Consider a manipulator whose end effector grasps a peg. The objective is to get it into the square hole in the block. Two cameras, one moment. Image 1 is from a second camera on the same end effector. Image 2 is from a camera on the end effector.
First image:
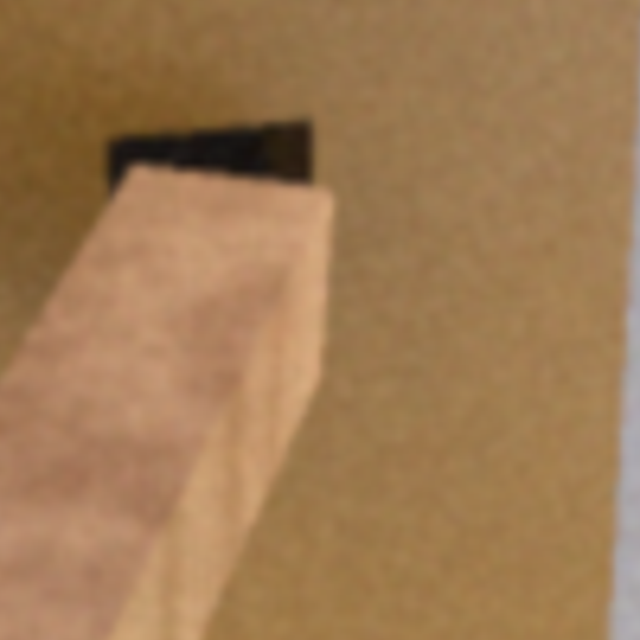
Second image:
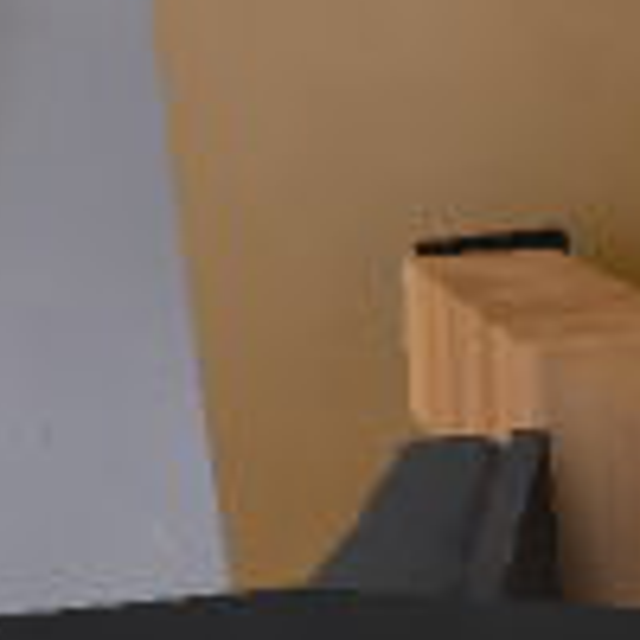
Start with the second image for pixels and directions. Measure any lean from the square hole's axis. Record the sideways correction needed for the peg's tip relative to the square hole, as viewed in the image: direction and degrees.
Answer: Right, 19°
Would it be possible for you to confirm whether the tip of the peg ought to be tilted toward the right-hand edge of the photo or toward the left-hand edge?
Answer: It ought to be tilted toward the right-hand edge.
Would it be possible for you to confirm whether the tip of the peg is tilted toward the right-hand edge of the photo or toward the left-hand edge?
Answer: It is tilted toward the left-hand edge.
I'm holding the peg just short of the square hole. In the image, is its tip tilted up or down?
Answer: Down
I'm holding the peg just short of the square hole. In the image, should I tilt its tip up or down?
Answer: Up
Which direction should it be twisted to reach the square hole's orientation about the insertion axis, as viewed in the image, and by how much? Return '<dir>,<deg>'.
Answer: counterclockwise,5
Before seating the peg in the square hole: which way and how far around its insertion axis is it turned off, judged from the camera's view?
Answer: clockwise 5°
